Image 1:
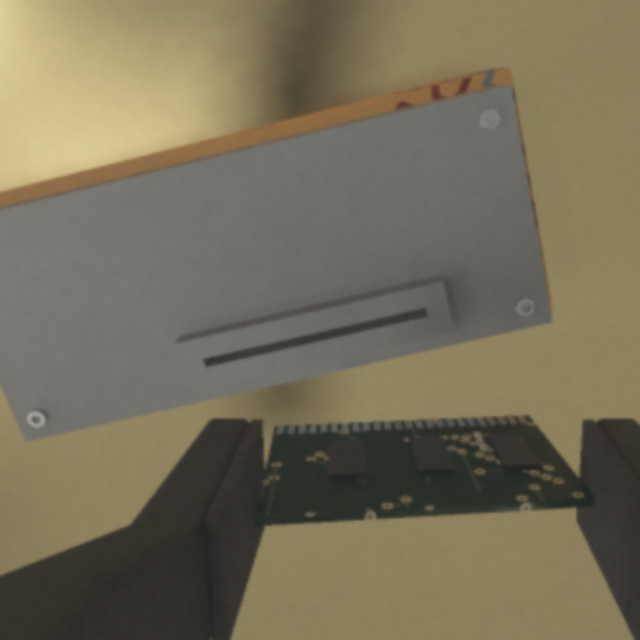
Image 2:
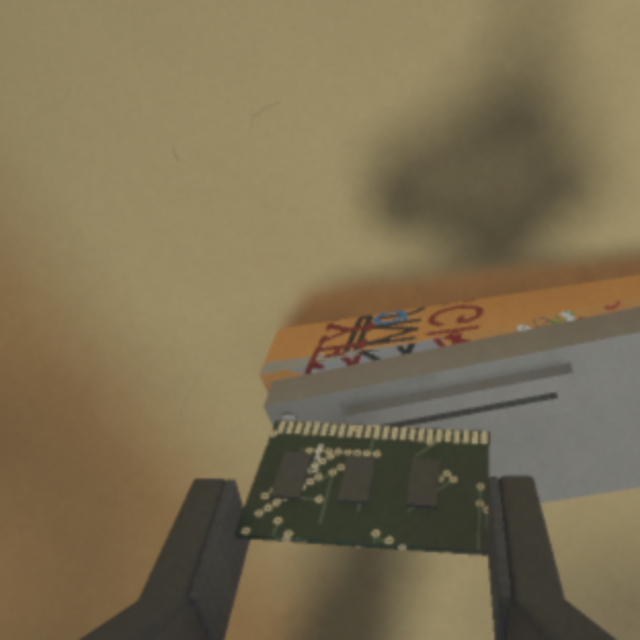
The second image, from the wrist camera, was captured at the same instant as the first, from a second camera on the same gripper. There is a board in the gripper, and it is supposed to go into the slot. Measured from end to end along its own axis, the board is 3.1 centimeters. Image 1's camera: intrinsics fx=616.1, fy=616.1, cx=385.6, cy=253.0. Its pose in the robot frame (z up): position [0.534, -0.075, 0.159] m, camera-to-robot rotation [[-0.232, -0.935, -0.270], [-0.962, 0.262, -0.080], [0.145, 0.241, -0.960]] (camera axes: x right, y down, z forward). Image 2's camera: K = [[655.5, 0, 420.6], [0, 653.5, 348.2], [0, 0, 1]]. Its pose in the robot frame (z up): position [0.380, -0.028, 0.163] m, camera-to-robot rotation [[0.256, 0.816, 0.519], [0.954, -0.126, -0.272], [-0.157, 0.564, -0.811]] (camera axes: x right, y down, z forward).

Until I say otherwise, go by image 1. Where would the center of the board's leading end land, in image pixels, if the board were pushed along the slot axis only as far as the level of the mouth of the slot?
(400, 379)
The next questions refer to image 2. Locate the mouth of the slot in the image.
(461, 413)
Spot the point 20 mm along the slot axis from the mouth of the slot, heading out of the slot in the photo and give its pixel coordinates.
(462, 466)
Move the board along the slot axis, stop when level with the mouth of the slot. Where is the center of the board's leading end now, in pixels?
(387, 381)
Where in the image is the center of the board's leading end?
(381, 427)
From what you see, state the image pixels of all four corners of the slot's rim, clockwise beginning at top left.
(368, 427), (556, 391), (557, 398), (370, 433)
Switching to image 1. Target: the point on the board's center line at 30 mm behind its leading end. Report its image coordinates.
(428, 509)
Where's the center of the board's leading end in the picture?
(403, 423)
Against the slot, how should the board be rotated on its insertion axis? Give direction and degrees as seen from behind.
Anticlockwise 13°
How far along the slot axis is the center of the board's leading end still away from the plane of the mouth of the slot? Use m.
0.0181 m
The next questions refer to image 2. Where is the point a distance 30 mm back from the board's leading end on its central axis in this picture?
(358, 541)
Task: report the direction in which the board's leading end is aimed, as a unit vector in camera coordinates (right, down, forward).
[0.10, -0.65, 0.75]
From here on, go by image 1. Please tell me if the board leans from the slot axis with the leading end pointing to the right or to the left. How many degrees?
Left, 4°
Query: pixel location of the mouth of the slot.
(314, 337)
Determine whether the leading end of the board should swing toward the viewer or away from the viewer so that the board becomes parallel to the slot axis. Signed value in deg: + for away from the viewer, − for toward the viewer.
-8
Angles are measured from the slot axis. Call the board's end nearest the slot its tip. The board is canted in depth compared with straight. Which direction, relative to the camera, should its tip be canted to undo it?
Toward the camera
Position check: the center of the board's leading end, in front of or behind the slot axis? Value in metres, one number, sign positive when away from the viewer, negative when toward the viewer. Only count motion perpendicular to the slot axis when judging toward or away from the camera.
+0.0090
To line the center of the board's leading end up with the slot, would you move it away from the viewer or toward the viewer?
Toward
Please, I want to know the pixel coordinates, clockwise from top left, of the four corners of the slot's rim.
(202, 358), (425, 307), (427, 316), (205, 367)
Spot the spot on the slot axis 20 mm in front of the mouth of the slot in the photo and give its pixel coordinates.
(304, 381)
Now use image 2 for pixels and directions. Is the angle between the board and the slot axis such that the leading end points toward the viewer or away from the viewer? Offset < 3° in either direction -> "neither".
Toward
